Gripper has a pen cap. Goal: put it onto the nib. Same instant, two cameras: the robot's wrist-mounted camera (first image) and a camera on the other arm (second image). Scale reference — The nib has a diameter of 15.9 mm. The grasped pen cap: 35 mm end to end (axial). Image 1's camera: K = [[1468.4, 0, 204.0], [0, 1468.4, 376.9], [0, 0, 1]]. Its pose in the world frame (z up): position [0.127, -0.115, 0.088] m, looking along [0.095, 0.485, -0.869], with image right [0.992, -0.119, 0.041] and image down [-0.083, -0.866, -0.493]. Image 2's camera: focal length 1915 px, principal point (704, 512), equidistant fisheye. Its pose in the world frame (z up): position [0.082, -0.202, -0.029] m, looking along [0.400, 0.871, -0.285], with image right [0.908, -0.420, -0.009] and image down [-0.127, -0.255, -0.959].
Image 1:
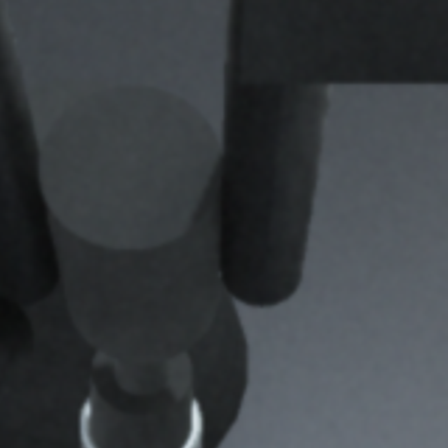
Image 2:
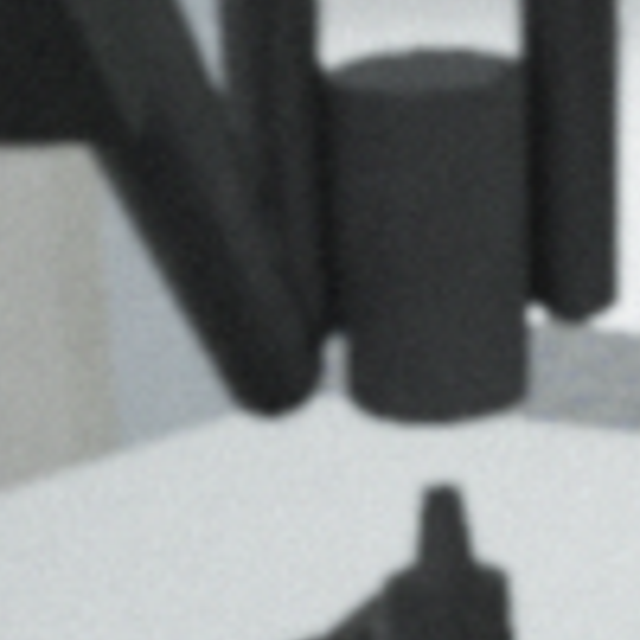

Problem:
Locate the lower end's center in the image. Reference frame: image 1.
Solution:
(143, 292)
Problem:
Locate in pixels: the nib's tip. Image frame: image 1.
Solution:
(142, 333)
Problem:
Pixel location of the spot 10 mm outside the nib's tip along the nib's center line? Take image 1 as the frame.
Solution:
(142, 294)
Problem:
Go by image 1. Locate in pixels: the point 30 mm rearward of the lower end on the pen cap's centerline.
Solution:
(132, 187)
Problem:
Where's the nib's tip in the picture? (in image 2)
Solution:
(441, 487)
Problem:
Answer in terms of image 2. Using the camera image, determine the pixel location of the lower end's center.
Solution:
(438, 391)
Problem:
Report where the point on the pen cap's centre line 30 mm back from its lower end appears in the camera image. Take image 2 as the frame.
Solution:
(425, 117)
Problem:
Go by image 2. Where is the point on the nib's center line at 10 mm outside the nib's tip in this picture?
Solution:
(437, 396)
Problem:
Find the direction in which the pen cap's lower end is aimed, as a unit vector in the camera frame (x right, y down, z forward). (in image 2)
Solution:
[-0.01, 0.89, 0.45]
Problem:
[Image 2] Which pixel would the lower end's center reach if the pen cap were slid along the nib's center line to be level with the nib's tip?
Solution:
(443, 487)
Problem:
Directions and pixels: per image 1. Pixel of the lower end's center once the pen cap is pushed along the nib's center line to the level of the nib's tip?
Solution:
(143, 334)
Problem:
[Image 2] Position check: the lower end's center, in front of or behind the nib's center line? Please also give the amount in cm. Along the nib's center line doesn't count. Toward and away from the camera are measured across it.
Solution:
in front, 0.01 cm
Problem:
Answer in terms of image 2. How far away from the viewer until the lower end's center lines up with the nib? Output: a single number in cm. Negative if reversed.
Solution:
0.01
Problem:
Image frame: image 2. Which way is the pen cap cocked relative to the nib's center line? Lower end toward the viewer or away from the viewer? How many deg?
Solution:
away, 10°
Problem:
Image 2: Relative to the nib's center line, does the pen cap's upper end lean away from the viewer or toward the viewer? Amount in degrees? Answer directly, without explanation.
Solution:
toward, 10°
